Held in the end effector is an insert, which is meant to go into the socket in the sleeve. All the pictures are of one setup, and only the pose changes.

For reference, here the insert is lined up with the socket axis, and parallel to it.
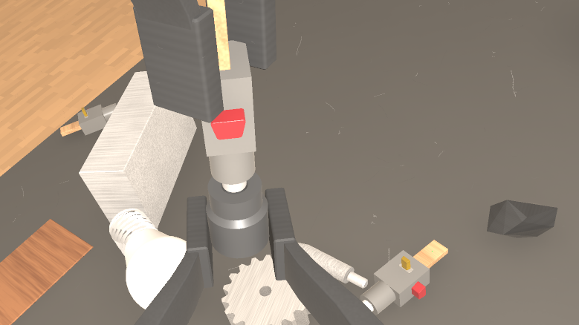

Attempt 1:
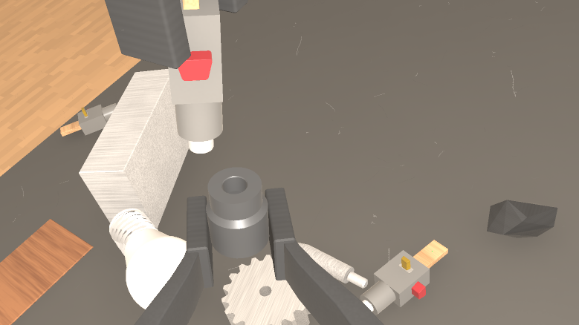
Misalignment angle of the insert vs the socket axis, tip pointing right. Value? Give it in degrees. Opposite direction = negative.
-4
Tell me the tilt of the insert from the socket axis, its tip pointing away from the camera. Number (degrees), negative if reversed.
-5

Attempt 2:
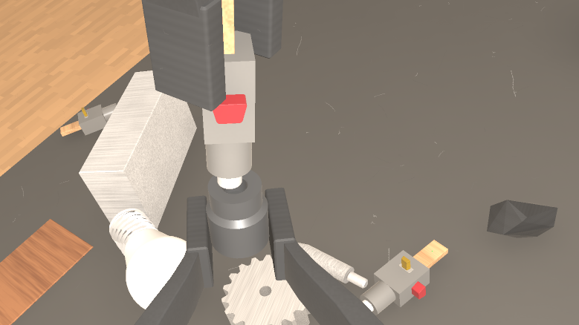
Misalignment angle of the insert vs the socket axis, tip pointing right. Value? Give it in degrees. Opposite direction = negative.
-4
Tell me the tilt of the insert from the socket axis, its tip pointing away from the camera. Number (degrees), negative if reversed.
-5

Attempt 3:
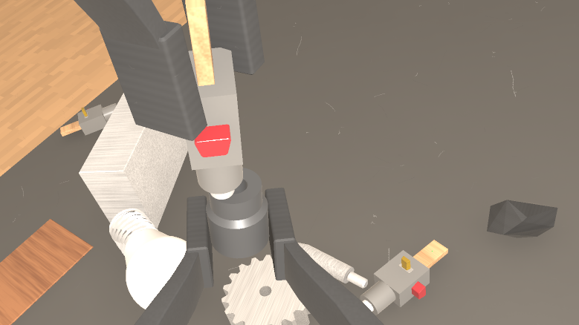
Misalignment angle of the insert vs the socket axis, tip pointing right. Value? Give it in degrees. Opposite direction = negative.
0
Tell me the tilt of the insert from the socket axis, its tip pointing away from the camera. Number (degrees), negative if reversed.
5

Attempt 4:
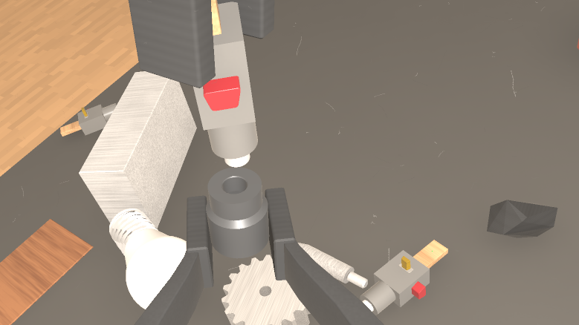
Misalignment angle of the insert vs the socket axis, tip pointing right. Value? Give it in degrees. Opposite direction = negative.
4
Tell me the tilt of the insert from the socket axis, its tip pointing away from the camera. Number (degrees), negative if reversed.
2

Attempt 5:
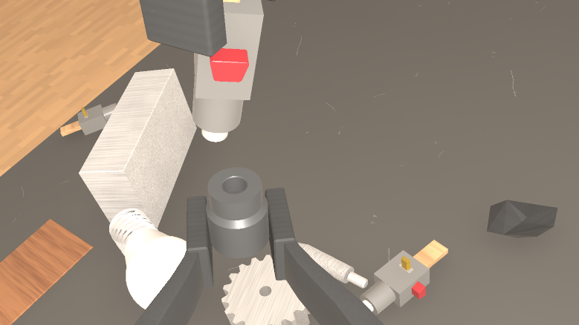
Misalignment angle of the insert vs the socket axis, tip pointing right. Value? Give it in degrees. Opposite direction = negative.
-10
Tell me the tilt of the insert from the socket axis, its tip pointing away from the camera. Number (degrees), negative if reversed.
6

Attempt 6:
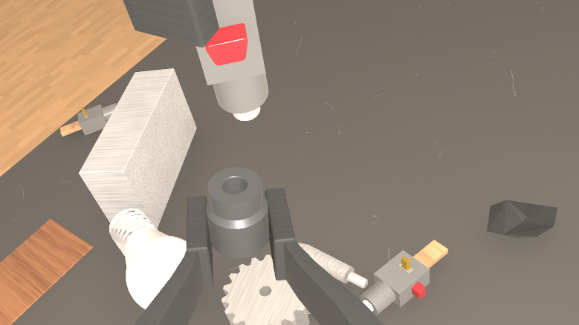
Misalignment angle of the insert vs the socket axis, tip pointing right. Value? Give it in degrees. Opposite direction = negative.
7
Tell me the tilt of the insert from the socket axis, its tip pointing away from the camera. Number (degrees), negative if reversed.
10
